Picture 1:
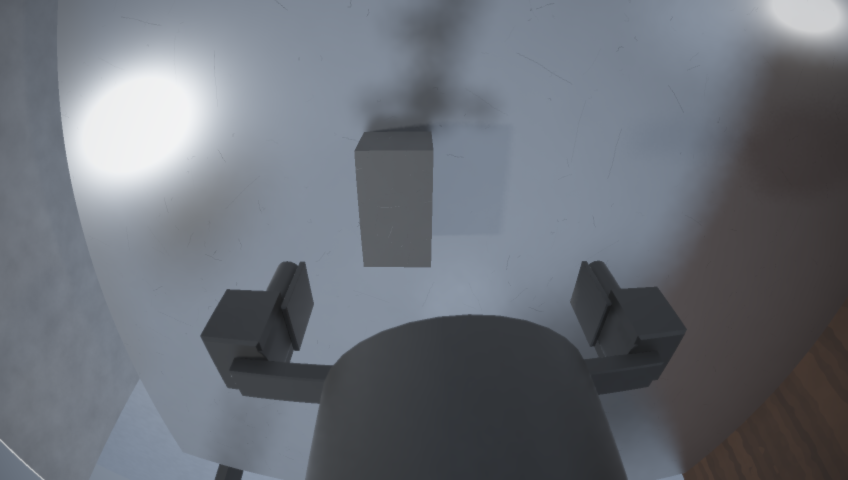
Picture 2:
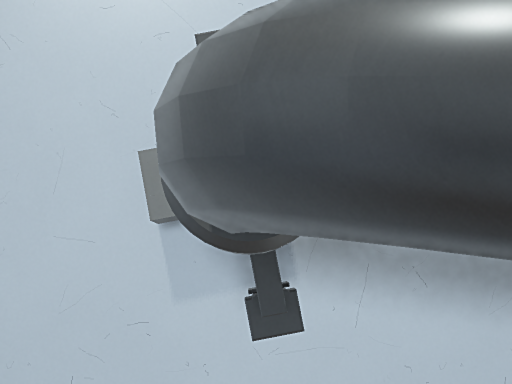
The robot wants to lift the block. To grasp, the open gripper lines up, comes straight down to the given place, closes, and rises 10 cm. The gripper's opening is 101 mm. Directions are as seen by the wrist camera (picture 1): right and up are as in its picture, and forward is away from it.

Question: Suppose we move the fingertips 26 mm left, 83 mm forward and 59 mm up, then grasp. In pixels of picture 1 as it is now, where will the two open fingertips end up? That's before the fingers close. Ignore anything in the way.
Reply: [310, 168] and [478, 167]

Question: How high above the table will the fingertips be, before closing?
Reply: 43 mm

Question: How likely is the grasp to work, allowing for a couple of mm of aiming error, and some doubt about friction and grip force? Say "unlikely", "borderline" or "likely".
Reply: borderline

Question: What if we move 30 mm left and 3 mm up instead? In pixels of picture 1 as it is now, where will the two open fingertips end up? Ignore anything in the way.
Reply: [240, 272] and [501, 274]

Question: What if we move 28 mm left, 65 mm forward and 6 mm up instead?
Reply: [296, 257] and [480, 258]

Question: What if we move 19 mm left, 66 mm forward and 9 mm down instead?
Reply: [311, 285] and [495, 286]

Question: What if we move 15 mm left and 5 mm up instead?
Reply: [273, 270] and [539, 270]
